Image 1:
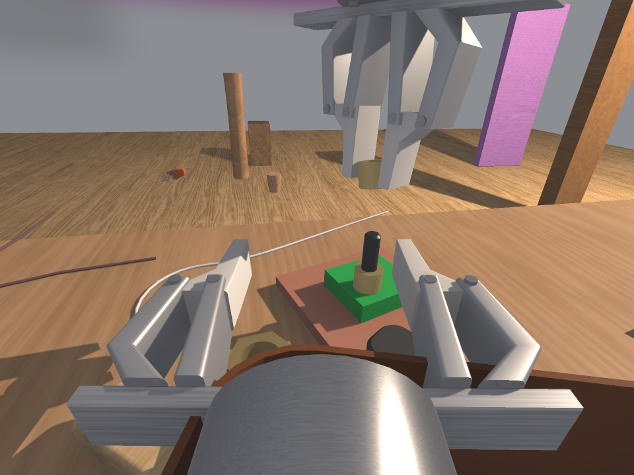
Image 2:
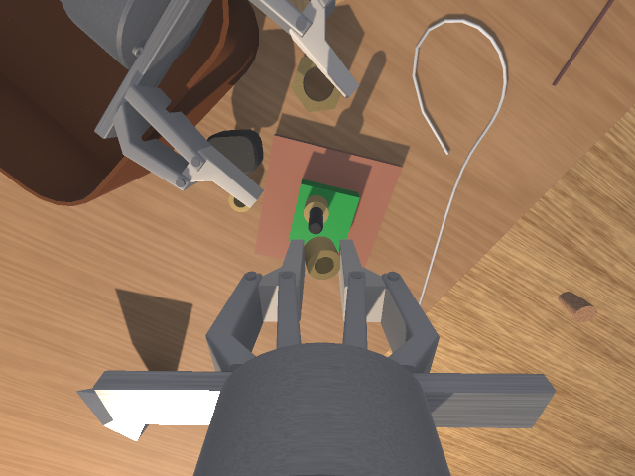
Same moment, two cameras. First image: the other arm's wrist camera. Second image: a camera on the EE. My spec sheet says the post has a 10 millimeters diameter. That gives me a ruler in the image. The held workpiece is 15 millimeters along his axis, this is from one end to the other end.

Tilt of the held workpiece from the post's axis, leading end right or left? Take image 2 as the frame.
left
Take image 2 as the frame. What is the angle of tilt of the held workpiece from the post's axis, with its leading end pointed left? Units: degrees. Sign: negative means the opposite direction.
+11
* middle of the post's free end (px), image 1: (372, 233)
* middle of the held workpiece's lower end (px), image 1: (374, 186)
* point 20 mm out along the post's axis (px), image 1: (376, 202)
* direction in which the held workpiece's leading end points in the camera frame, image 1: [0.08, 0.95, 0.30]
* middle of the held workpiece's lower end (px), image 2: (319, 250)
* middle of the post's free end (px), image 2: (315, 228)
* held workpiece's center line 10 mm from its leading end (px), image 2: (322, 260)
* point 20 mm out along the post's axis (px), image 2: (314, 242)
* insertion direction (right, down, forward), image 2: [0.01, -0.45, 0.89]
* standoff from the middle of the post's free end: 2.9 cm
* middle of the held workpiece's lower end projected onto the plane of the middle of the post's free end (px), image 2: (319, 228)
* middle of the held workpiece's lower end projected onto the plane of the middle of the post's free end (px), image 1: (369, 232)
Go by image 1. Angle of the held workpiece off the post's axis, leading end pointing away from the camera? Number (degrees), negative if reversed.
-9
